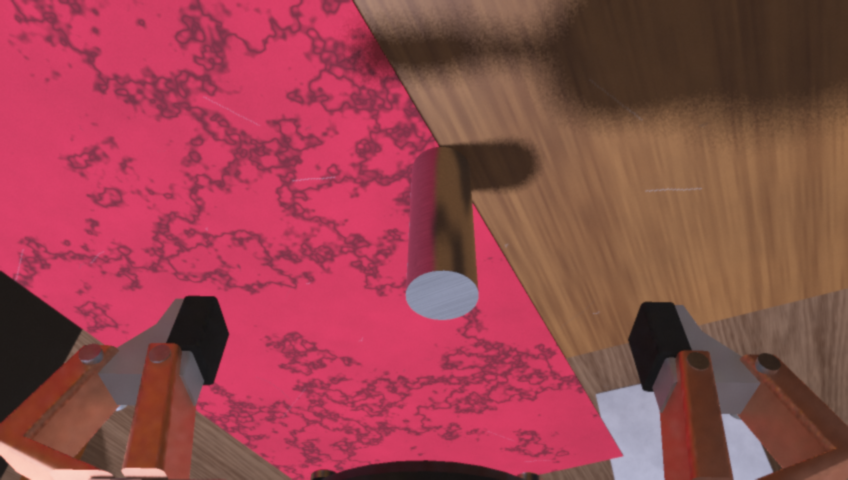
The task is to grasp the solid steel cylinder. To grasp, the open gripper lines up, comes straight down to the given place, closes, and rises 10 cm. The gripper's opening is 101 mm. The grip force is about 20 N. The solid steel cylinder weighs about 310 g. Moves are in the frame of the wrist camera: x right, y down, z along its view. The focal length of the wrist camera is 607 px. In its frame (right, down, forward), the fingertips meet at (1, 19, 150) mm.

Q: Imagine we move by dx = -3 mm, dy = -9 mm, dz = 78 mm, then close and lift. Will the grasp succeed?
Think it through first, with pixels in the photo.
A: Open fingertips: (285, 265) and (554, 269)
Their height above the table: 61 mm
Way in: clear.
The fingers overlap it by 14 mm from their tips.
Width at the pads: 27 mm
Once gripped, the pads press on it head-on.
Weight: about 310 g
Center of mass: (441, 226), 0 mm horizontally from the middle of where it's gripped
The pads can hold that.
Answer: Yes

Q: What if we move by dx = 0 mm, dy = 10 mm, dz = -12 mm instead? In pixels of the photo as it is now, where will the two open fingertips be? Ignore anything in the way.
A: (206, 368) and (652, 374)

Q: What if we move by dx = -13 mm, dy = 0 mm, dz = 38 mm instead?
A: (223, 300) and (550, 304)

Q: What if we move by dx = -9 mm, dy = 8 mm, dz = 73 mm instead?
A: (264, 312) and (540, 315)
